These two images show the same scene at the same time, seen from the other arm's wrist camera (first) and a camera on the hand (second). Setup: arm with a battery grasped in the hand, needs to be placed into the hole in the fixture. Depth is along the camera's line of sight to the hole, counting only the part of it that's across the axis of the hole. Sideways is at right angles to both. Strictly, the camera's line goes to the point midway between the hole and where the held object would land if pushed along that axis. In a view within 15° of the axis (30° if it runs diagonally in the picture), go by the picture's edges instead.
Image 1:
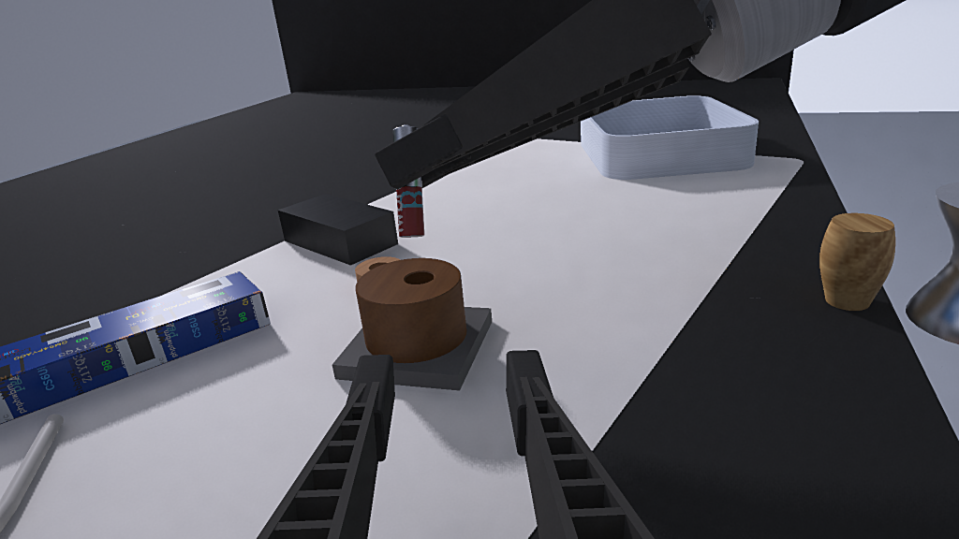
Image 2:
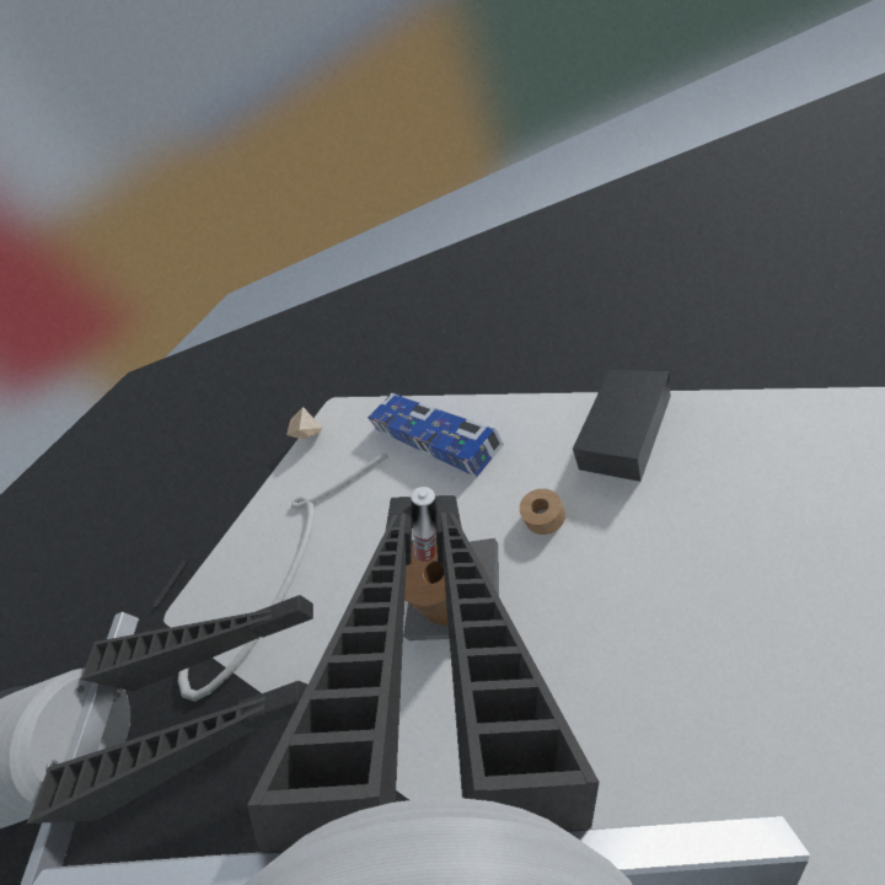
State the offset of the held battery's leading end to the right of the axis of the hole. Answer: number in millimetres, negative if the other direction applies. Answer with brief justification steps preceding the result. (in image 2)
Tip at (424, 552), hole at (433, 571)
Gap along the axis ≈ 17.1 mm
Pushed straight in, it lands at (439, 567)
Its miss has a component of 6.5 px right
Scale that way ≈ 1.96 px/mm
Offset = 6.5 / 1.96 = 3.3 mm
=> 3.3
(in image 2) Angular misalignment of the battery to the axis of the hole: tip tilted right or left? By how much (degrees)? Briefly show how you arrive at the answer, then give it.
Tip at (424, 552)
30 mm back along its center line: (423, 515)
If it were straight, that would be at (395, 522)
The difference has a component of 24.2 px right
At about 2.27 px/mm, that's 24.2 / 2.27 = 10.7 mm
Its rear end leans asin(10.7 / 30) = 21° that way, so its tip points left
=> Left, 21°
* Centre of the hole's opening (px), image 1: (419, 277)
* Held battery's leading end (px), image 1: (411, 236)
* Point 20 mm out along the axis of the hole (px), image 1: (413, 232)
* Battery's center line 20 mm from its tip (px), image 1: (409, 187)
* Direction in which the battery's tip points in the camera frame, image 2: [-0.01, 0.74, 0.67]
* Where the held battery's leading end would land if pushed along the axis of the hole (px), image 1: (417, 274)
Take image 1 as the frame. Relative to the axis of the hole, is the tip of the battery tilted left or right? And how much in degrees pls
Left, 4°
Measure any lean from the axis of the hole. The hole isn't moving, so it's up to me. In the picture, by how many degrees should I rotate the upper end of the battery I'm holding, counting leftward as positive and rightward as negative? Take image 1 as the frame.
4°
